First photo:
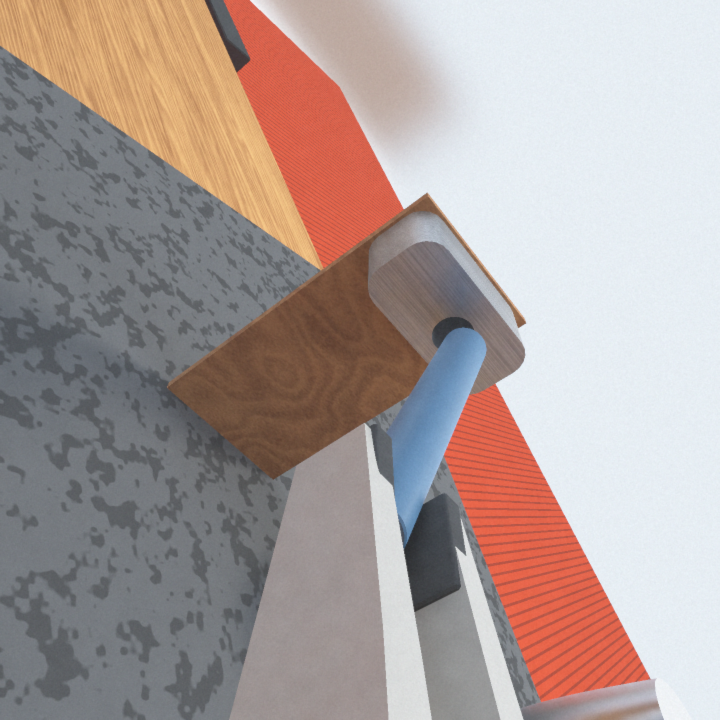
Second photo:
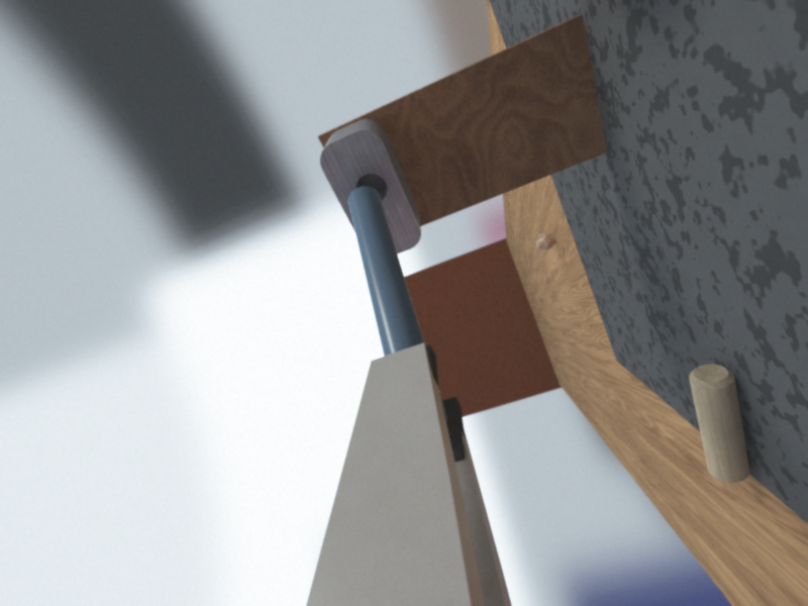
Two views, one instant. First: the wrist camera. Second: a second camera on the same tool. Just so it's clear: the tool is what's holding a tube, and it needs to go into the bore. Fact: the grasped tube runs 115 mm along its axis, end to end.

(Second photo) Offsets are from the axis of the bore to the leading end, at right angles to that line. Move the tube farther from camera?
No
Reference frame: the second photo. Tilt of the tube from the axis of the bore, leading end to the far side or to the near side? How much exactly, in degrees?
14° to the near side
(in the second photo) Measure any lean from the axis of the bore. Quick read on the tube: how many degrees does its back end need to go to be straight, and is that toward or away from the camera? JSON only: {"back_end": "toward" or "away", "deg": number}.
{"back_end": "toward", "deg": 14}
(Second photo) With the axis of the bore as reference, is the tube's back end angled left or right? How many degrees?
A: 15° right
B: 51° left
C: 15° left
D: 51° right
A
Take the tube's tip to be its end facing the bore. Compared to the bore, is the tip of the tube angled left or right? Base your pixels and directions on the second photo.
Left.
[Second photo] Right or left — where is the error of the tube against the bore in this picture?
Left
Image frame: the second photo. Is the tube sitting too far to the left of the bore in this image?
Yes
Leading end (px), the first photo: (464, 348)
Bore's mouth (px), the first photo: (453, 335)
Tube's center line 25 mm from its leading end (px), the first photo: (451, 373)
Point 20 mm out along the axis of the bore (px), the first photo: (458, 366)
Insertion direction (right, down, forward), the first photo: [0.02, -0.55, 0.84]
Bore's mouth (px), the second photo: (371, 189)
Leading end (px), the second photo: (364, 199)
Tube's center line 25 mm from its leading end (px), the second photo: (373, 234)
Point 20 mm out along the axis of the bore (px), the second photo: (369, 203)
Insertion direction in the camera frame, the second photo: [-0.01, -0.54, 0.84]
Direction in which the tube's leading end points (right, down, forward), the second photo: [-0.22, -0.75, 0.63]
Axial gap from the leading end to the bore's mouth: 12 mm
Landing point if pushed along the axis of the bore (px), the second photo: (365, 191)
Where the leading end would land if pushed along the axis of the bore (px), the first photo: (460, 331)
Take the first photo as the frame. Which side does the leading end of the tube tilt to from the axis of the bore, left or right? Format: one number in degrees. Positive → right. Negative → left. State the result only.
13
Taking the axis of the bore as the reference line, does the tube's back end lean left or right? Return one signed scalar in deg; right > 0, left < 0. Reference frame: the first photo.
-13
